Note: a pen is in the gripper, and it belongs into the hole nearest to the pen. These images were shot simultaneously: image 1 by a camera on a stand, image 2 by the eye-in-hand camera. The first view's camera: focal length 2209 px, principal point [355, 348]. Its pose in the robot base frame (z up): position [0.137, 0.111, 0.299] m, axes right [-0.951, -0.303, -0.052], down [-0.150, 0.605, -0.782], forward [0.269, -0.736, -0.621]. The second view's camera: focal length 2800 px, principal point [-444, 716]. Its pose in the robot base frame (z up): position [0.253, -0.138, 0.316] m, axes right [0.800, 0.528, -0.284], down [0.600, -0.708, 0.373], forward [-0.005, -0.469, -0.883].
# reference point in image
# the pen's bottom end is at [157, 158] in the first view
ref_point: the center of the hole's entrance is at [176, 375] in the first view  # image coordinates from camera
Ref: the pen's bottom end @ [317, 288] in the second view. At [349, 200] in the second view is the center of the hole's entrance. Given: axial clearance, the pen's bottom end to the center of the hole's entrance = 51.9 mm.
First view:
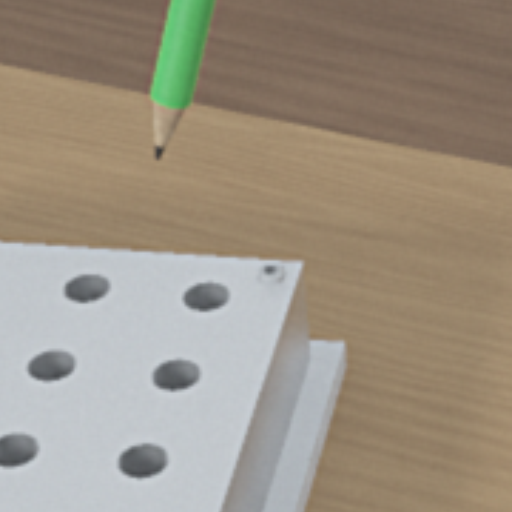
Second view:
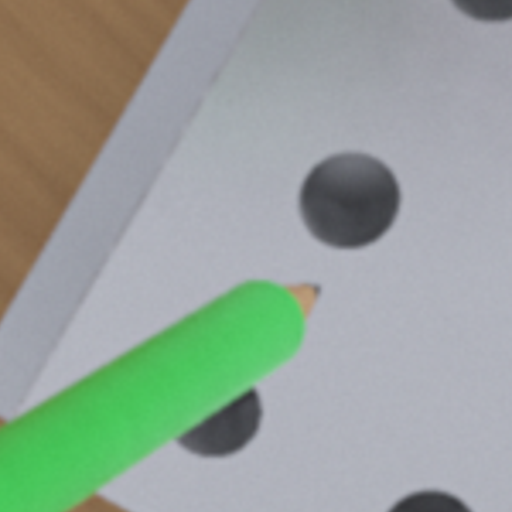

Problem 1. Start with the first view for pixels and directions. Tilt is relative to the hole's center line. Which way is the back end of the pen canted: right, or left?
It's canted right.
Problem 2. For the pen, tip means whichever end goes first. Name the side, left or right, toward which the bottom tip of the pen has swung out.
left
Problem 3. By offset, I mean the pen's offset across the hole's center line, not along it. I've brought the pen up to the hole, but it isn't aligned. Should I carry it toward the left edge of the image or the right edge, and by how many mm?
The left edge, 1.7 mm
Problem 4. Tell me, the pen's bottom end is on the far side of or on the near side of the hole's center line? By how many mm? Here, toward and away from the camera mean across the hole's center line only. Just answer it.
3.5 mm to the near side
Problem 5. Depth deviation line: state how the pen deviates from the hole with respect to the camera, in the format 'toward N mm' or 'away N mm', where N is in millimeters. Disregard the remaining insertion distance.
toward 3.5 mm
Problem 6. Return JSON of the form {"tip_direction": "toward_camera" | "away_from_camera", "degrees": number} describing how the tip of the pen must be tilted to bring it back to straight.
{"tip_direction": "away_from_camera", "degrees": 5}
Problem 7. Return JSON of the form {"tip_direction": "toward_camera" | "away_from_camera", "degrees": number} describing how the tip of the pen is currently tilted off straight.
{"tip_direction": "toward_camera", "degrees": 5}
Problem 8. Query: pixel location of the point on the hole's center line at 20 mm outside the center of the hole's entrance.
[165, 292]
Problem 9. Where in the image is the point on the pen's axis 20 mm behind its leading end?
[180, 57]
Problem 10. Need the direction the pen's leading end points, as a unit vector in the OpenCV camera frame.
[-0.25, 0.83, 0.51]
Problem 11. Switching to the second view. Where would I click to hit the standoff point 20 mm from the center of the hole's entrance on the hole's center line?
[341, 246]
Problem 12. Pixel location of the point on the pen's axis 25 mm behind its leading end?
[193, 367]
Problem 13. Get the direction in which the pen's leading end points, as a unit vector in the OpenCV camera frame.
[0.57, -0.35, 0.74]
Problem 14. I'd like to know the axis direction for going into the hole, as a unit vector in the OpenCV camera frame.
[0.28, -0.37, 0.88]
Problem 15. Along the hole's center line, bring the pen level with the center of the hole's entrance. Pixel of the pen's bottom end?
[340, 162]
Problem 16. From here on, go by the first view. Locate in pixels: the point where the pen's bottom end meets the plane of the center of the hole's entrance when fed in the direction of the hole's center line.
[186, 385]
